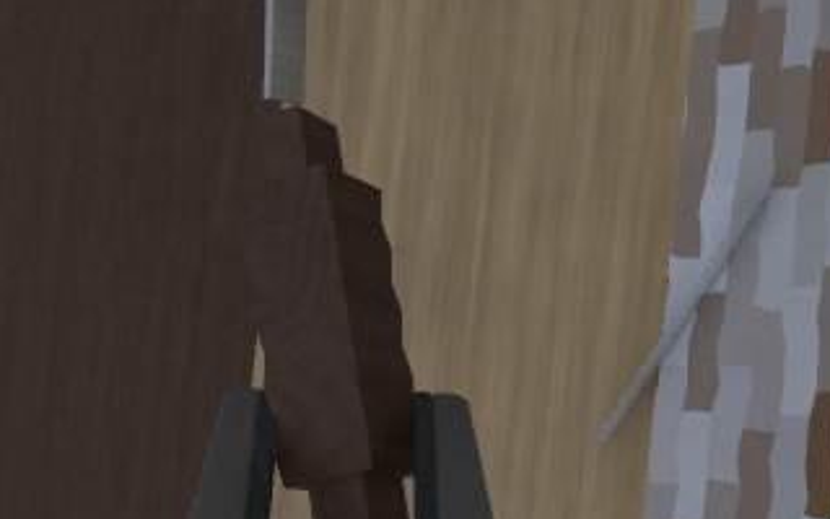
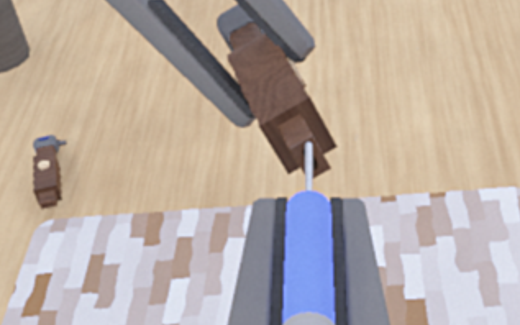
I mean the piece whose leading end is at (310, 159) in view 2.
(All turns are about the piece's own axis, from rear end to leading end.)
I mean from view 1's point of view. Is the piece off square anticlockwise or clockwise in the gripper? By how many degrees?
Anticlockwise, 29°
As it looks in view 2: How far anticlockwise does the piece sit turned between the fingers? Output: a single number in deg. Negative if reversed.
-29
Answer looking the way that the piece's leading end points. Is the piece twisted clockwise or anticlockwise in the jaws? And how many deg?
Anticlockwise, 29°
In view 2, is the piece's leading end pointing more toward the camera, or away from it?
Toward
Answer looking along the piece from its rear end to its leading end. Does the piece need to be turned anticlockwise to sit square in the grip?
No
